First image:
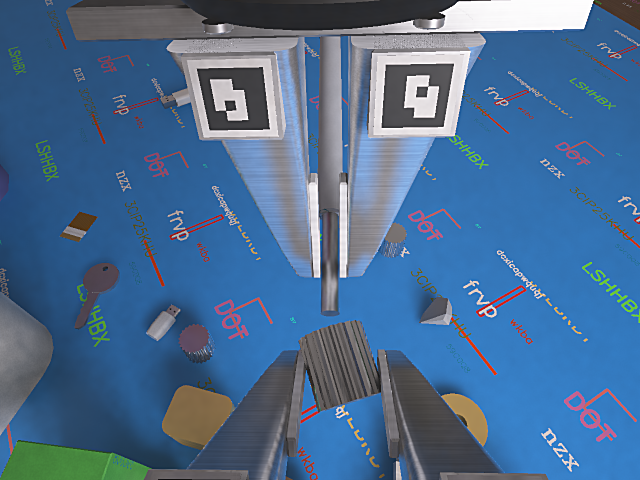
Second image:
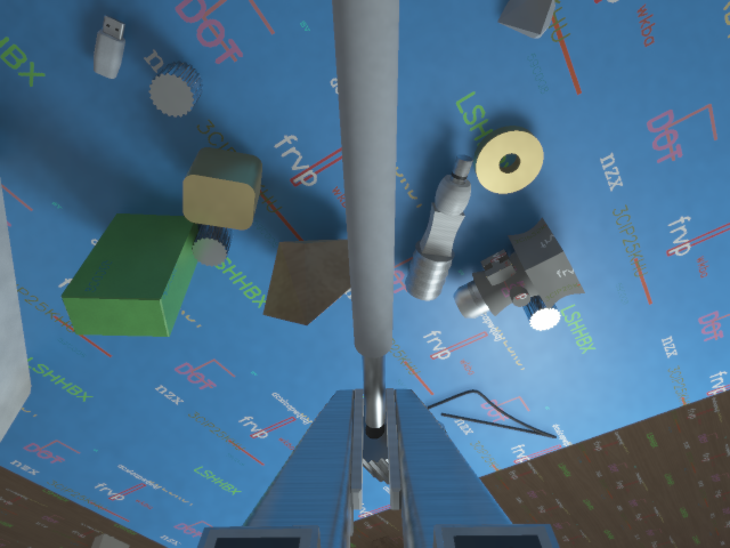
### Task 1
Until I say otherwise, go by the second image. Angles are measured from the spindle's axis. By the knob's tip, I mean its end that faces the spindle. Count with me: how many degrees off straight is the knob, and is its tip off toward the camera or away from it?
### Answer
6 degrees, toward the camera.
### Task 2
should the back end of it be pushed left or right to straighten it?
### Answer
left
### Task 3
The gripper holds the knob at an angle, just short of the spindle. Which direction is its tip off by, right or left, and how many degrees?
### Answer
Left, 17 degrees
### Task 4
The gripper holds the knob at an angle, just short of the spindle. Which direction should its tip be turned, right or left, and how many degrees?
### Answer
Right, 17 degrees
